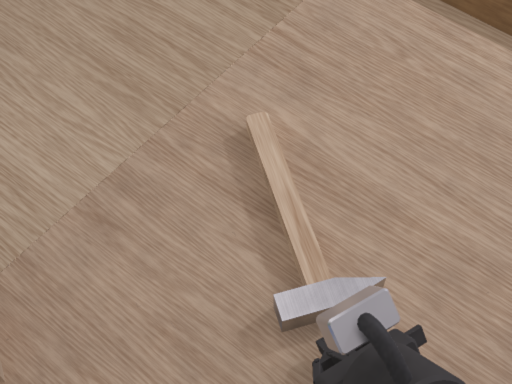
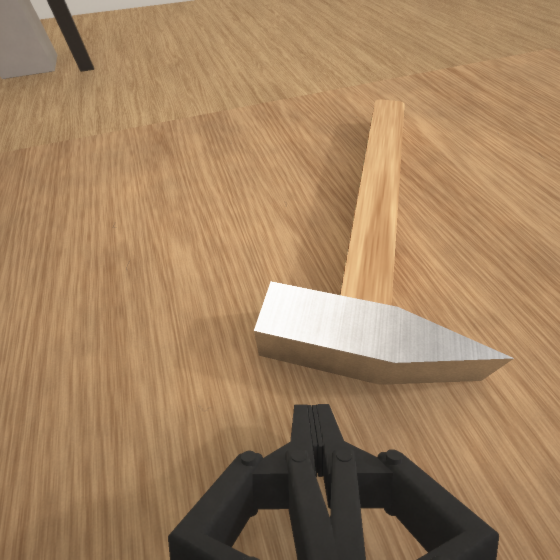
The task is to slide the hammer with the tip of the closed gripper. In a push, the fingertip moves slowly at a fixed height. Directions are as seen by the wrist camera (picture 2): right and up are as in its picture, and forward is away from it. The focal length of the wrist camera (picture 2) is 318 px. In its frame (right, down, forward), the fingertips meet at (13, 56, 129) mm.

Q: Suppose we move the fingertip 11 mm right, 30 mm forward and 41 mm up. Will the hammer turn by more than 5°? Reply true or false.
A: true

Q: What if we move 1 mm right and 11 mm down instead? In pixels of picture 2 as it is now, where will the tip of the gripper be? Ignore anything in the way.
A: (314, 446)

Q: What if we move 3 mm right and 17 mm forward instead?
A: (314, 401)

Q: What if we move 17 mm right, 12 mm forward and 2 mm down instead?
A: (346, 411)
